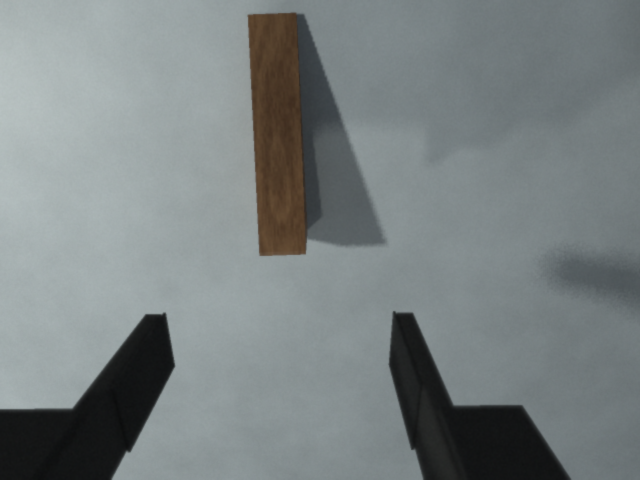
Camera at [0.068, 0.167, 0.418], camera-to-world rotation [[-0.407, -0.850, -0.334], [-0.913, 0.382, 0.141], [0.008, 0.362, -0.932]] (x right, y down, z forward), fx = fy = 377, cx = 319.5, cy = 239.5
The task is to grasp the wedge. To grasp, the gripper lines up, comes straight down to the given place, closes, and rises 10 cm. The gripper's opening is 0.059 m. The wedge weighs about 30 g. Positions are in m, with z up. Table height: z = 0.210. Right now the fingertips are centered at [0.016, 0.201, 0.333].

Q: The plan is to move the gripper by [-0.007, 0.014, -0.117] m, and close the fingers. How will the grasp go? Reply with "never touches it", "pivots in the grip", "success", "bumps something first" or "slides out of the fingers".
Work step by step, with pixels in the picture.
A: Open fingertips: [230, 232] and [334, 231]
Their height above the table: 0.006 m
Way in: clear.
The fingers overlap it by 0.030 m from their tips.
Width at the pads: 0.022 m
Once gripped, the pads press on it head-on.
Weight: about 30 g
Center of mass: [281, 166], 0.037 m horizontally from the middle of where it's gripped
The pads can hold that.
Answer: success
